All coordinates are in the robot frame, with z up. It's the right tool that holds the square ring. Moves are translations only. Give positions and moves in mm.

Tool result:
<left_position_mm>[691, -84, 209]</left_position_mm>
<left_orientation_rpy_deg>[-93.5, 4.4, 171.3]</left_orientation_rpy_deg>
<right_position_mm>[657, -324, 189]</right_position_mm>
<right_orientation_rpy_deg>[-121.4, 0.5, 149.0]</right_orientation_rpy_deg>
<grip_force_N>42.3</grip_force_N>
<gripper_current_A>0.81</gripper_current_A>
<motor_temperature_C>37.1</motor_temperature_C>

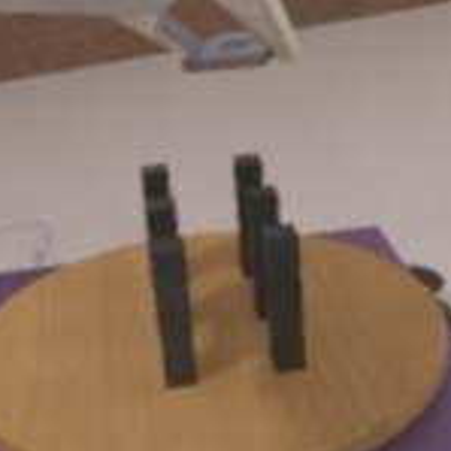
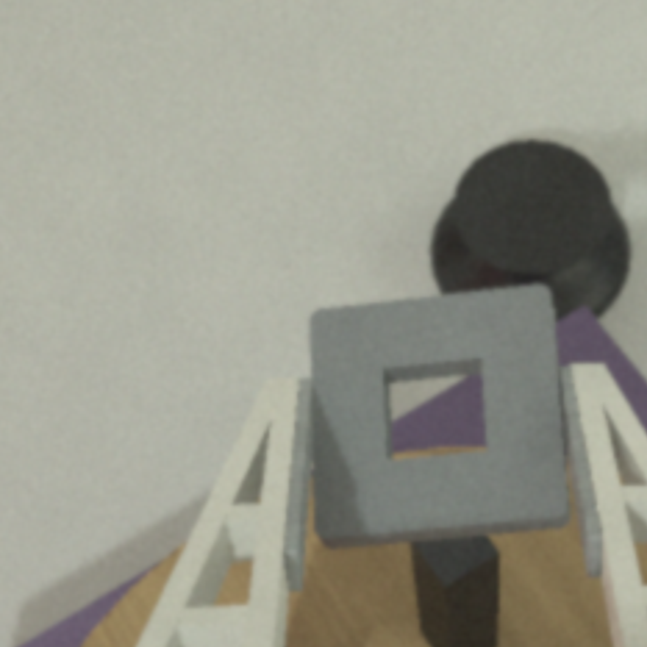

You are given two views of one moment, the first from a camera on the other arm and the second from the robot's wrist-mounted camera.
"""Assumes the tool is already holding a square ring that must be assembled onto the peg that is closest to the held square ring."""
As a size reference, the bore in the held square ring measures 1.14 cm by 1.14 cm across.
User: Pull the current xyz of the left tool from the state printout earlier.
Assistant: [691, -84, 209]
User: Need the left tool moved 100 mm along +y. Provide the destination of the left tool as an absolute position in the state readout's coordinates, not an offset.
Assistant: [691, 16, 209]
